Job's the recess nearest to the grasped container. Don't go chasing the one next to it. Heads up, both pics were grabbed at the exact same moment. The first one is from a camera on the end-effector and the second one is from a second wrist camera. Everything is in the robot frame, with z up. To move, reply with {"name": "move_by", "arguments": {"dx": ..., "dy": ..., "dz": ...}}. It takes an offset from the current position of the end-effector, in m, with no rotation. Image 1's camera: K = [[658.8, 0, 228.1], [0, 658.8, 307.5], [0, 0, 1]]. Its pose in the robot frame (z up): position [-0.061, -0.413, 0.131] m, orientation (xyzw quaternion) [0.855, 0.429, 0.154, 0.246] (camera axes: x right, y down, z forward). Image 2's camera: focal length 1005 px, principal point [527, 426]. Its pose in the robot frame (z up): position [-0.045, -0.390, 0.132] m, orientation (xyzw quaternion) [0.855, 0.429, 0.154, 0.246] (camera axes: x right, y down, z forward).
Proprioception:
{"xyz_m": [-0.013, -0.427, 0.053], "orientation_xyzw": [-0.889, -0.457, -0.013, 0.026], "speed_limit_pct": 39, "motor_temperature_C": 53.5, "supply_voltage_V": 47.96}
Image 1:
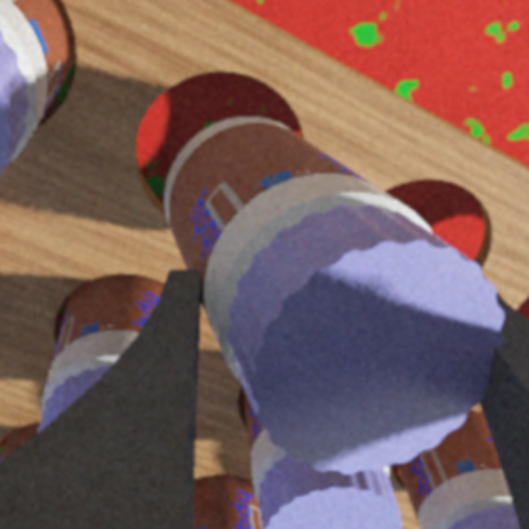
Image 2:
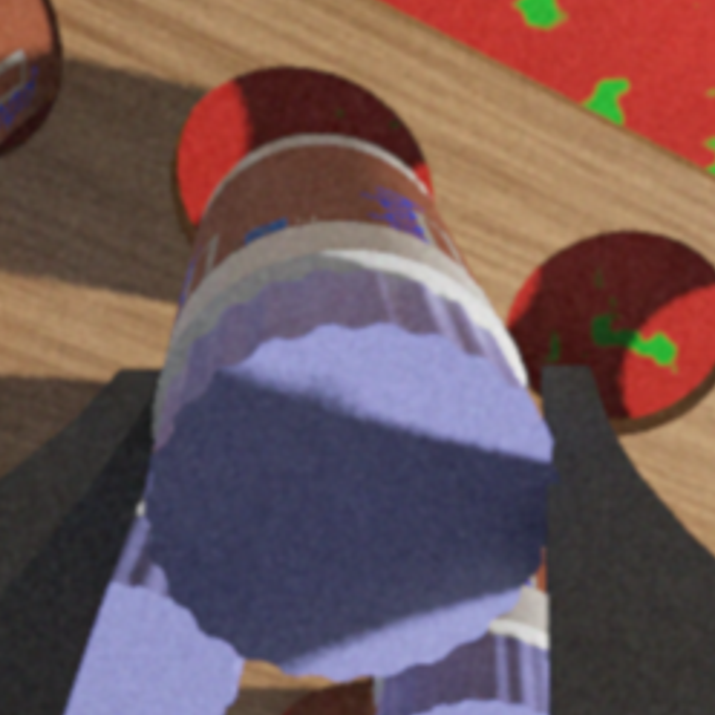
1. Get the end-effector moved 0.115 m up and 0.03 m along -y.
{"name": "move_by", "arguments": {"dx": 0.000, "dy": -0.030, "dz": 0.115}}
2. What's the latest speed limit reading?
39%
